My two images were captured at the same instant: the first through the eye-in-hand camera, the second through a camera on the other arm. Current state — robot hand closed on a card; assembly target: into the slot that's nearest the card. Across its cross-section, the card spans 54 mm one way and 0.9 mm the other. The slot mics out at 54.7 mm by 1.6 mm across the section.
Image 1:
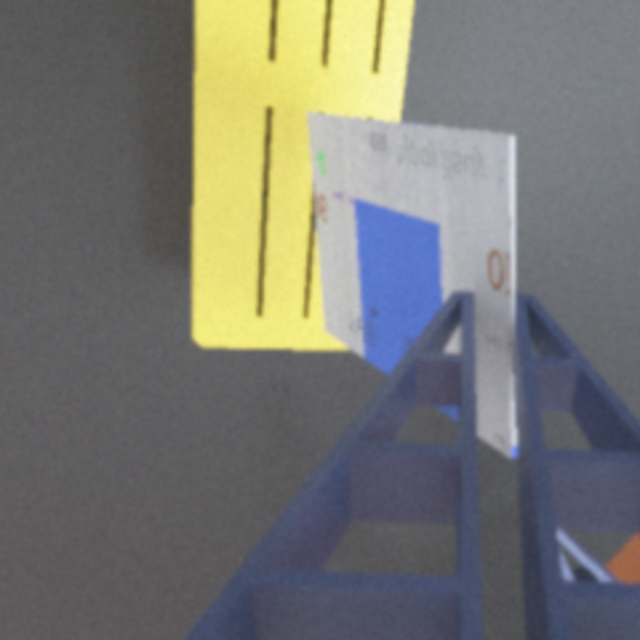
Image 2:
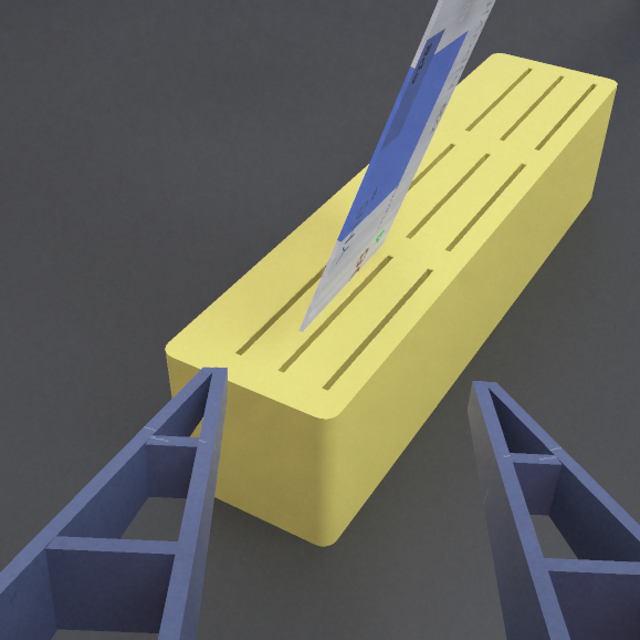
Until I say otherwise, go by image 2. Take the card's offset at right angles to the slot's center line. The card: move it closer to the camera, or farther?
Closer
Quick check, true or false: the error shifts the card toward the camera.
False
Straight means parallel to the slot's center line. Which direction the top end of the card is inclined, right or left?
It is inclined to the right.
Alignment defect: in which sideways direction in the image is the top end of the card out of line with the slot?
Right
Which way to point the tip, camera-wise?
Away from the camera.
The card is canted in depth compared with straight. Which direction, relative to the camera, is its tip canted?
Toward the camera
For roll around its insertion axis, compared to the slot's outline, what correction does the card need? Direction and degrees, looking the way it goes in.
Clockwise 6°
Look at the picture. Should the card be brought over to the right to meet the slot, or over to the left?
left
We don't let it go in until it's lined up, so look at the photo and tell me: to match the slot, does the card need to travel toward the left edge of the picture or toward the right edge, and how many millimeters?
Toward the left edge, 1.0 mm
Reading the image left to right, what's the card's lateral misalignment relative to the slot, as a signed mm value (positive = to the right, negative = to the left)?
+1.0 mm
